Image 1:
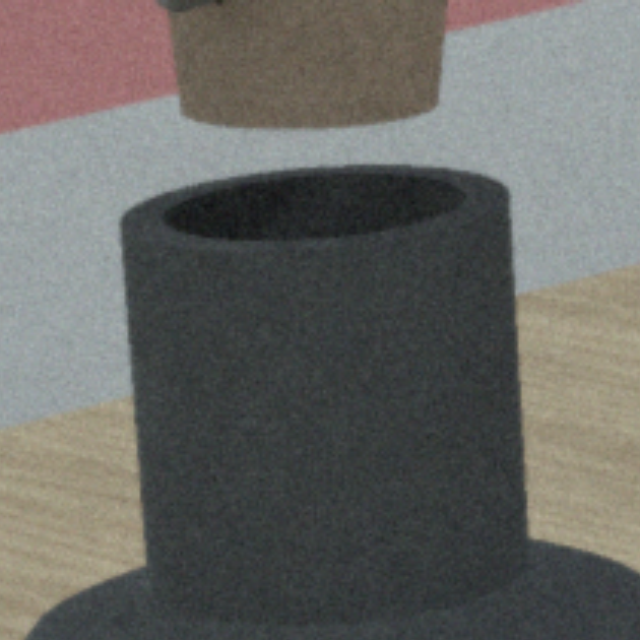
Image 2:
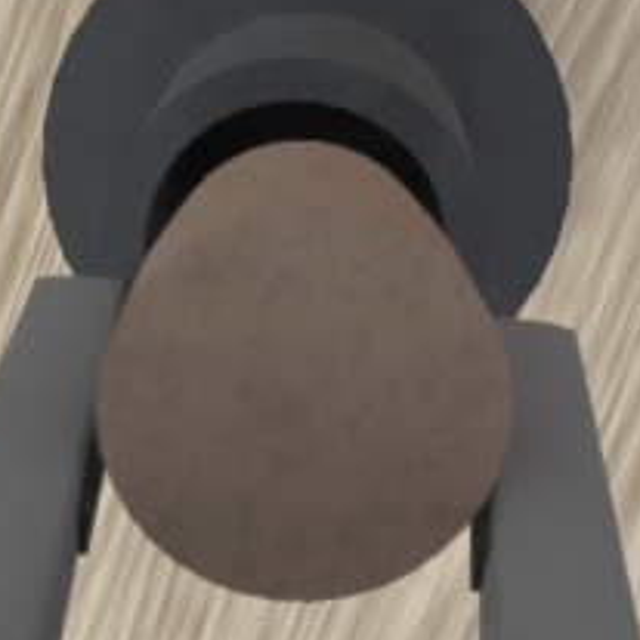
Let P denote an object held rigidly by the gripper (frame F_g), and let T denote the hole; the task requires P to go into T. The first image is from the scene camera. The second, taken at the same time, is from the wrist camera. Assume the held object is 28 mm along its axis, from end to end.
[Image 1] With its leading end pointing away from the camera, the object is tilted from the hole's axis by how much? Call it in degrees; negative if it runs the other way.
-1.3
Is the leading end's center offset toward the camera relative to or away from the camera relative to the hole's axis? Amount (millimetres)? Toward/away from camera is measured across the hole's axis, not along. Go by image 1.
Away, 1 mm
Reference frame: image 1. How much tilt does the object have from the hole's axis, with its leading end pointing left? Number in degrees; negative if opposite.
2.5
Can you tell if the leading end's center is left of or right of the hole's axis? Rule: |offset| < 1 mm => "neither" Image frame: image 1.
neither
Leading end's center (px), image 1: (309, 107)
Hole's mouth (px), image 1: (314, 206)
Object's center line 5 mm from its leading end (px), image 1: (308, 41)
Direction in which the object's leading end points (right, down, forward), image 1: [0.05, 0.95, 0.30]
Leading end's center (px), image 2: (300, 272)
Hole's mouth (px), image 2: (296, 249)
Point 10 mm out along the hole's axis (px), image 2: (291, 284)
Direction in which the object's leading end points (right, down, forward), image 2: [-0.07, -0.19, 0.98]
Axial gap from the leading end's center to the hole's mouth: 8 mm
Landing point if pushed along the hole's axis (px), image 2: (303, 246)
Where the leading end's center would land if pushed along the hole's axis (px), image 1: (316, 204)
